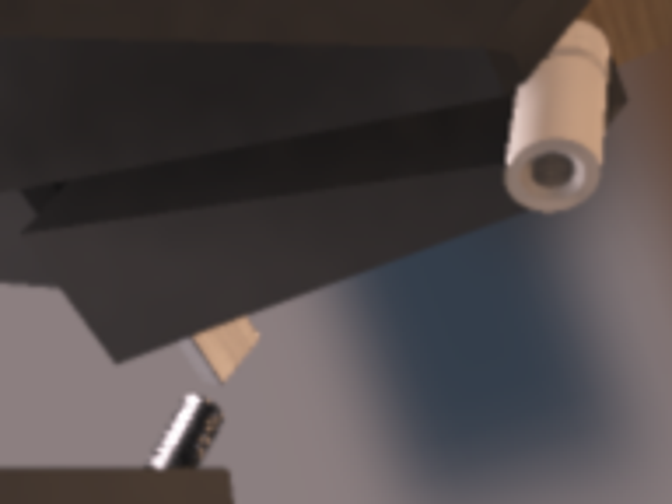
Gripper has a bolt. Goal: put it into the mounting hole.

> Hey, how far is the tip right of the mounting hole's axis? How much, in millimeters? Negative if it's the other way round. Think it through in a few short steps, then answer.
Tip at (202, 411), mounting hole at (552, 175)
Gap along the axis ≈ 43.3 mm
Pushed straight in, it lands at (300, 118)
Its miss has a component of 258.6 px left
Scale that way ≈ 10.16 px/mm
Offset = 258.6 / 10.16 = 25.5 mm
Answer: -25.5
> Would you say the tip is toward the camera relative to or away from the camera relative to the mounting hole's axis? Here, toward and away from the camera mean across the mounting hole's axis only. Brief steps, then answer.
Tip at (202, 411), mounting hole at (552, 175)
Gap along the axis ≈ 43.3 mm
Pushed straight in, it lands at (300, 118)
Its miss has a component of 24.9 px toward the camera
Scale that way ≈ 8.46 px/mm
Offset = 24.9 / 8.46 = 2.9 mm
Answer: toward
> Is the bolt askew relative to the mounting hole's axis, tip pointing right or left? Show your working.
Tip at (202, 411)
10 mm back along its center line: (152, 500)
If it were straight, that would be at (172, 501)
The difference has a component of 21.0 px left
At about 12.69 px/mm, that's 21.0 / 12.69 = 1.7 mm
Its tail end leans asin(1.7 / 10) = 10° that way, so its tip points right
Answer: right
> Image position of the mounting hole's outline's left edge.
(529, 172)
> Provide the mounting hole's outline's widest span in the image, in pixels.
46 px
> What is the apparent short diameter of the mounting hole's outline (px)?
35 px
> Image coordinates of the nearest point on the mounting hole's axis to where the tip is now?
(517, 499)
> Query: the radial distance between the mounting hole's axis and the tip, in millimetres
25.6 mm
